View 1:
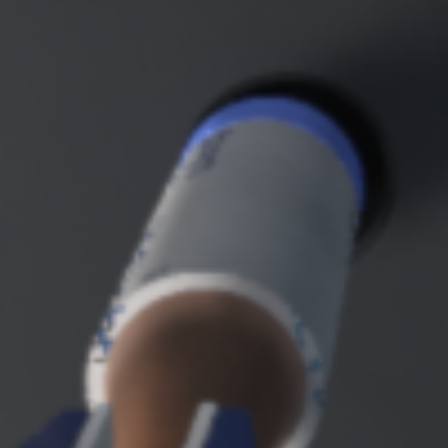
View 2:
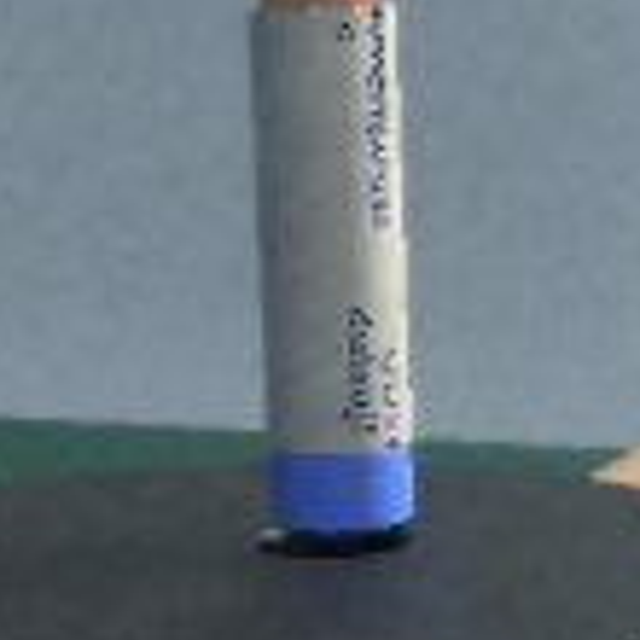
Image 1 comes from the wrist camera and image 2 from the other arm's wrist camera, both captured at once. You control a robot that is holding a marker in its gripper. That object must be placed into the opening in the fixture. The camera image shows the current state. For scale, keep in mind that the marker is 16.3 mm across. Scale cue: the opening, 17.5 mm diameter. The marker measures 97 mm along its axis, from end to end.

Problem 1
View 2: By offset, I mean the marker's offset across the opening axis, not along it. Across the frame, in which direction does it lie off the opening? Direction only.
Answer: right
